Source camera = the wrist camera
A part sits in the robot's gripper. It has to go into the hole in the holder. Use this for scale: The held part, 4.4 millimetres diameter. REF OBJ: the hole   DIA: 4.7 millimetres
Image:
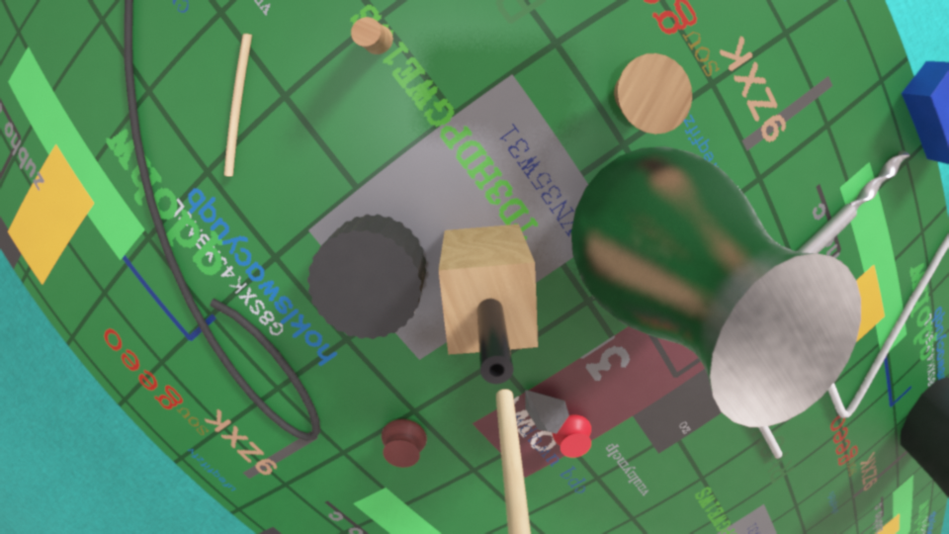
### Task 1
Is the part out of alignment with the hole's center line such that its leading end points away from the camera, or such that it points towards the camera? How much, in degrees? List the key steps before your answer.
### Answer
If it were straight, the part would be seen about 35° from end-on
It's seen about 44° from end-on
Its tail end leans 44 - 35 = 9° away from the camera, so its leading end points towards the camera
Final answer: 9° towards
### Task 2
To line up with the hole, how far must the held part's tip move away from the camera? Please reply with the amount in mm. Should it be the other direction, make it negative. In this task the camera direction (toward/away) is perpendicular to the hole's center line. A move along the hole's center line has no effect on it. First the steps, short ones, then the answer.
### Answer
Leading end at x=504, y=395, hole at x=496, y=370
Gap along the axis ≈ 17.7 mm
Pushed straight in, it lands at x=500, y=361
Its miss has a component of 8.1 px towards the camera
Scale that way ≈ 2.86 px/mm
Offset = 8.1 / 2.86 = 2.8 mm
Final answer: +2.8
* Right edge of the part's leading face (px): x=512, y=394
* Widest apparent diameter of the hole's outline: 16 px
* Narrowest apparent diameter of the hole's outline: 13 px
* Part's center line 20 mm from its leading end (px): x=510, y=453
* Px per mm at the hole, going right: 3.4
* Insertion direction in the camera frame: [-0.01, -0.33, 0.94]
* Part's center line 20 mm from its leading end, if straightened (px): x=510, y=444
